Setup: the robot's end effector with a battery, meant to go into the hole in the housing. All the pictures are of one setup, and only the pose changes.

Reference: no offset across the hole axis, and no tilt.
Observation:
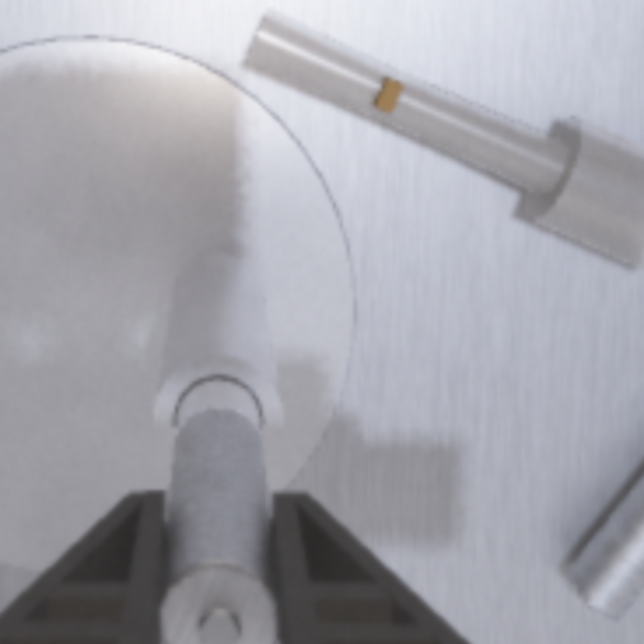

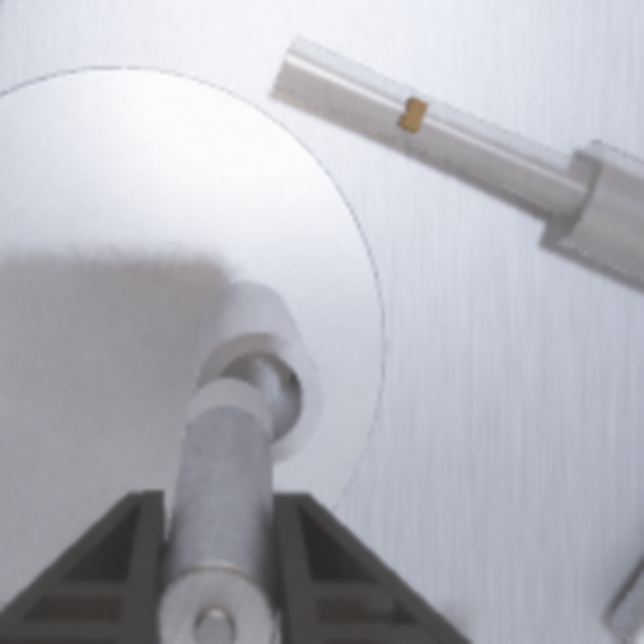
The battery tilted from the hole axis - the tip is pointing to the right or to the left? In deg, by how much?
right, 2.2°

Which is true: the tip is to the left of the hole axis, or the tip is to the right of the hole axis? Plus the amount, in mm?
left, 3.7 mm

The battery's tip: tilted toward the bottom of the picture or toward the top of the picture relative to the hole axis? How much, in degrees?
up, 8.7°
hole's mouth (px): (258, 398)
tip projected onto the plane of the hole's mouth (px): (229, 417)

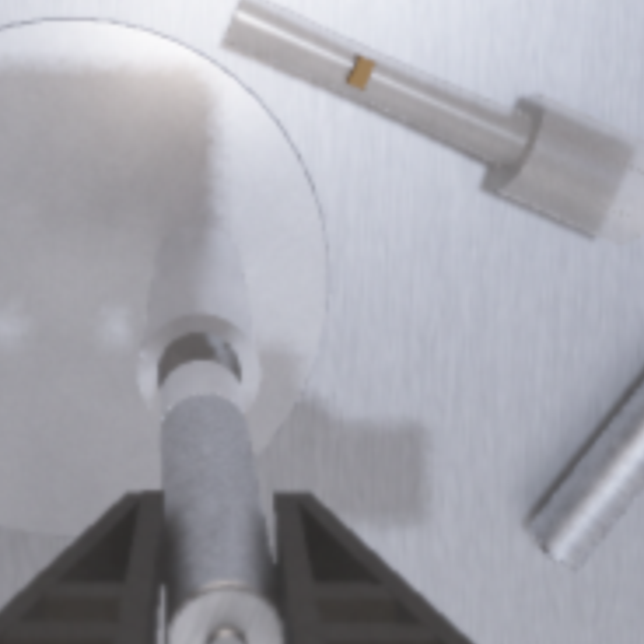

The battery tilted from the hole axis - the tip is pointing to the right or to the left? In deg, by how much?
left, 2.5°

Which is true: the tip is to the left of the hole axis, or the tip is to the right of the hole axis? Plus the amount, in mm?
right, 0.2 mm

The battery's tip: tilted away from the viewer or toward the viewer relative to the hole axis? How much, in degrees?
toward, 5.4°
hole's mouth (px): (199, 374)
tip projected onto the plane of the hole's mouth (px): (200, 373)
